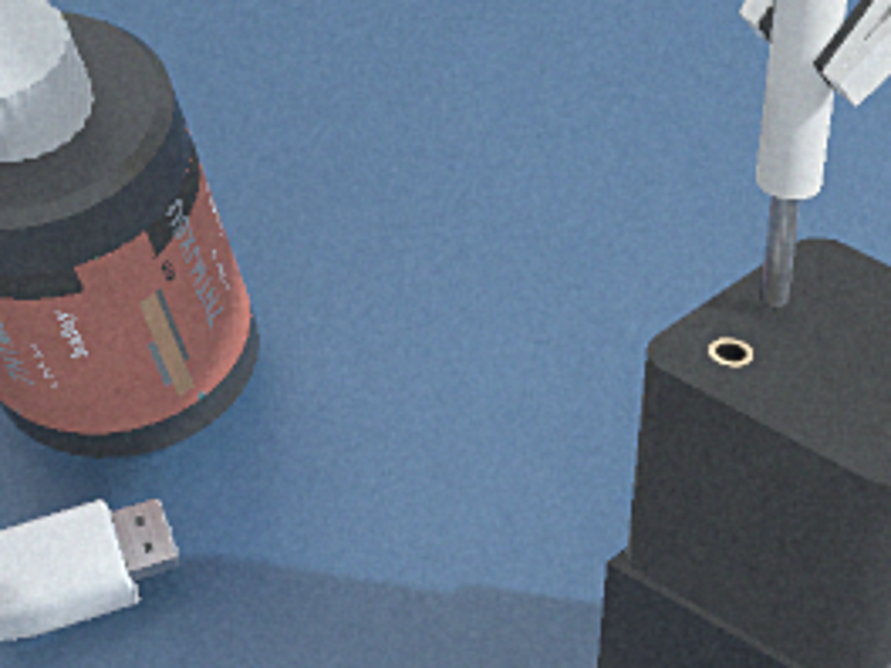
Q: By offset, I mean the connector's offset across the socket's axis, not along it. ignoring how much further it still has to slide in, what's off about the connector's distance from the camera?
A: it's too far

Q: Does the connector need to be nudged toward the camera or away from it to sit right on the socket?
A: Toward it

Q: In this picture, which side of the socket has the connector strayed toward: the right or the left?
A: It has strayed toward the right.

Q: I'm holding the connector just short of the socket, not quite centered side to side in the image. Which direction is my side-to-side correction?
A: Leftward.
